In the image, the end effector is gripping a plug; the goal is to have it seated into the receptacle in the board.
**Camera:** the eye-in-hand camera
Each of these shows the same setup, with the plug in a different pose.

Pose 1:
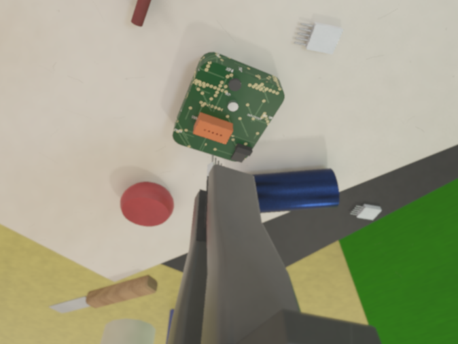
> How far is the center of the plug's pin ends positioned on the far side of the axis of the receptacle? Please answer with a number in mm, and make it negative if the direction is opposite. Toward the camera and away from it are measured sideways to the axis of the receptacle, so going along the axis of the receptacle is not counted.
1.1
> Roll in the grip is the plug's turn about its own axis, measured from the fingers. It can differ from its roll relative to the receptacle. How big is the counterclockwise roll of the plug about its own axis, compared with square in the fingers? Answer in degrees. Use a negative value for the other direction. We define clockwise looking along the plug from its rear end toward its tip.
-31
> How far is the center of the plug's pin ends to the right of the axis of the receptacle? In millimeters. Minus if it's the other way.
3.4
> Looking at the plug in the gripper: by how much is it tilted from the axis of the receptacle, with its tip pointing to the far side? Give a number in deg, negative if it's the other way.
0
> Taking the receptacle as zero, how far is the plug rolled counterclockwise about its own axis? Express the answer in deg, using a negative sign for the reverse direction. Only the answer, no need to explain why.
-31
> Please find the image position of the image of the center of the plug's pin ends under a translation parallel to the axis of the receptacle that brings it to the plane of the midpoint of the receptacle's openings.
(218, 134)

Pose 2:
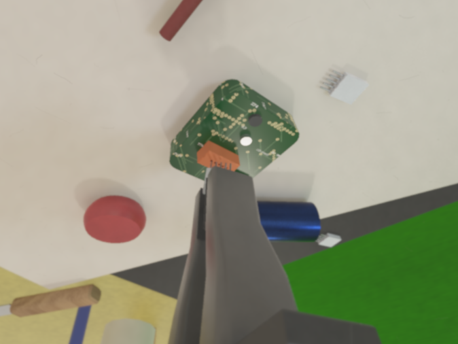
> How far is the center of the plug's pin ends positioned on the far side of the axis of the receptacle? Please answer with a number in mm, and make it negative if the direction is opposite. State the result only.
-2.5
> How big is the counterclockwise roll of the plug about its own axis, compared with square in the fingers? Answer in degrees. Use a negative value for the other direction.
18
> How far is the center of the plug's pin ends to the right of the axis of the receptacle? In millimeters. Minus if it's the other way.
1.2
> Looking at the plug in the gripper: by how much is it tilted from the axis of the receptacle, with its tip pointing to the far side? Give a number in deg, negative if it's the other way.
8
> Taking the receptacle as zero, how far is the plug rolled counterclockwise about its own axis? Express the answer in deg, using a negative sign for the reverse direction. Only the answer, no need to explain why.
33
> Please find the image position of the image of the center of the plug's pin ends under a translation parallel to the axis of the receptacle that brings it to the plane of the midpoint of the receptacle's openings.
(220, 161)

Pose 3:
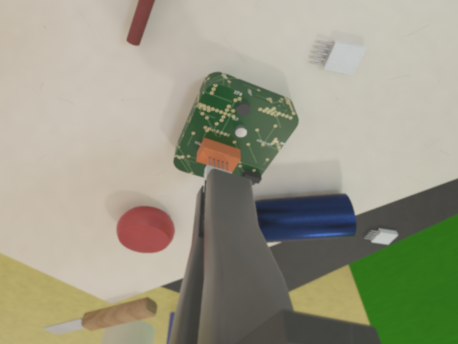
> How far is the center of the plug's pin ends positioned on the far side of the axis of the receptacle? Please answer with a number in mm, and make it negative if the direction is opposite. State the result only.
0.0
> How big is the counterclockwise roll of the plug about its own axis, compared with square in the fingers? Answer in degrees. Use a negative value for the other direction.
0
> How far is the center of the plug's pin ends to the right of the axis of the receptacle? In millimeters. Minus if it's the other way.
0.0
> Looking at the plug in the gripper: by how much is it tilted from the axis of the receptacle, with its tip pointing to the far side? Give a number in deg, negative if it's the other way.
0
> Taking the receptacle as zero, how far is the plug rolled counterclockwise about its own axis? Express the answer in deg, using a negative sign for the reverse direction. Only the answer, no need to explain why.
0
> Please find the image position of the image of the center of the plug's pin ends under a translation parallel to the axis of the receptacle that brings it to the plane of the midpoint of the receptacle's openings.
(218, 160)

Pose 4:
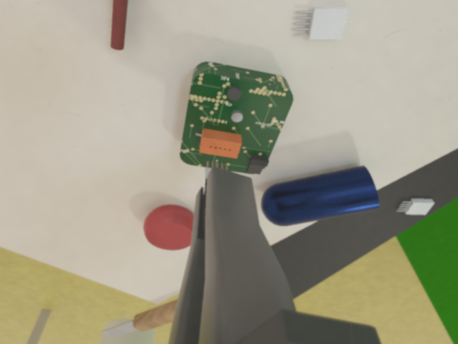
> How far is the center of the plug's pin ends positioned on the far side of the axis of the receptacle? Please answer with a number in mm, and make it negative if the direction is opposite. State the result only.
5.4
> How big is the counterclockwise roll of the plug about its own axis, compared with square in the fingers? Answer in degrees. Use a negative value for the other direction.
11
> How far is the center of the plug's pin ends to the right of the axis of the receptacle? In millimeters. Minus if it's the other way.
-1.5
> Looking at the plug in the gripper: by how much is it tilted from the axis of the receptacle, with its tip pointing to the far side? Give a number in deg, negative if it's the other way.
5
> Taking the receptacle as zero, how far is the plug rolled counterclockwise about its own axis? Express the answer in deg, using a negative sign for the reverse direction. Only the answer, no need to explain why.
0
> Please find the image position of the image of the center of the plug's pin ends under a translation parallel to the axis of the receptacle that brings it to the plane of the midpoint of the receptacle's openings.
(217, 156)

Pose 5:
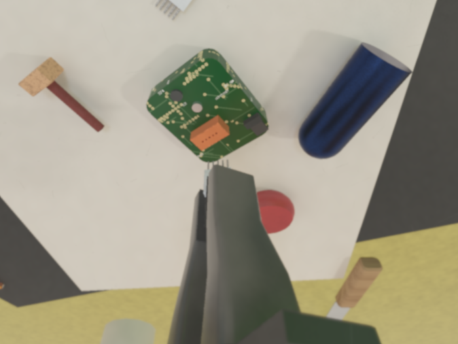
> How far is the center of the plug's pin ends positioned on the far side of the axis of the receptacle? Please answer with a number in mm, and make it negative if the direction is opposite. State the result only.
-1.6
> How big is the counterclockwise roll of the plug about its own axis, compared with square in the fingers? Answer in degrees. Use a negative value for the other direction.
30
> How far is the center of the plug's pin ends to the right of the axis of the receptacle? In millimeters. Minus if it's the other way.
5.0
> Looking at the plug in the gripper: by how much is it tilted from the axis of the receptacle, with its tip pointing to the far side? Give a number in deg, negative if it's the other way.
1
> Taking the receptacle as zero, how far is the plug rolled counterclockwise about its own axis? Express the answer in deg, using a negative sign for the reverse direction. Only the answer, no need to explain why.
-30
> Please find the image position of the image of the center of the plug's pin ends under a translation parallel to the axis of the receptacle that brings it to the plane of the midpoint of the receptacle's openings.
(218, 135)
